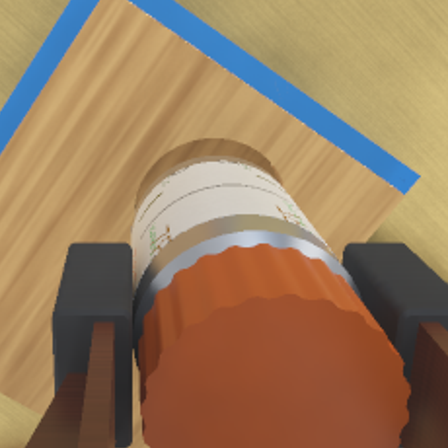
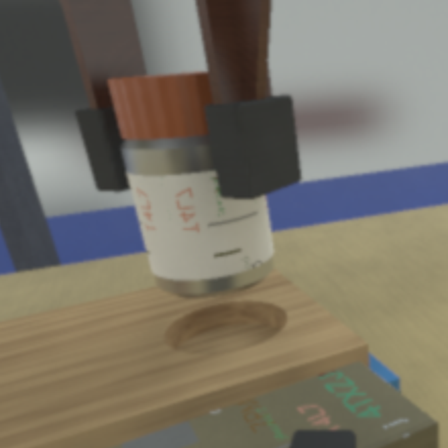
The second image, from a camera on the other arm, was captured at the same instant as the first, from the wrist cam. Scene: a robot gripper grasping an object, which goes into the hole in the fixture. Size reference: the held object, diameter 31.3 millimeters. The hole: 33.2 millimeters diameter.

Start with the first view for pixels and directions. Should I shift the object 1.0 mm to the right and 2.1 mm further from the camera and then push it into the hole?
Yes. It's already straight, so go ahead.

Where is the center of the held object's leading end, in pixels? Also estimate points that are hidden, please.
[211, 229]

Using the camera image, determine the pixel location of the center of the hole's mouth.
[211, 212]

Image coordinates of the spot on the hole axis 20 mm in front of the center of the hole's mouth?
[225, 254]

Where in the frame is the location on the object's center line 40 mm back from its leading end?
[256, 360]

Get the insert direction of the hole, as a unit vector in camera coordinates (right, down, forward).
[0.00, -0.27, 0.96]

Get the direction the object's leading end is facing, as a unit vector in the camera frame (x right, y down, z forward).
[0.00, -0.27, 0.96]

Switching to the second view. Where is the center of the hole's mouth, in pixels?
[226, 325]

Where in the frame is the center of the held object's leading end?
[217, 278]

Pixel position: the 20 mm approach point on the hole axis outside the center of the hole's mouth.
[212, 254]

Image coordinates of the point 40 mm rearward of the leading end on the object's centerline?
[185, 117]

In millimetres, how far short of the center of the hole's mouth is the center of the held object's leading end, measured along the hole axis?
12.8 mm

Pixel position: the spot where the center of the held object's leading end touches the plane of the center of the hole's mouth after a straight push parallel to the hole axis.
[226, 321]

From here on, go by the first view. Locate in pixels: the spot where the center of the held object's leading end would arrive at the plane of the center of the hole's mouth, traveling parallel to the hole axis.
[203, 205]

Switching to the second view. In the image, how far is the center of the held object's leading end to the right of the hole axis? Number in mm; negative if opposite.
0.0
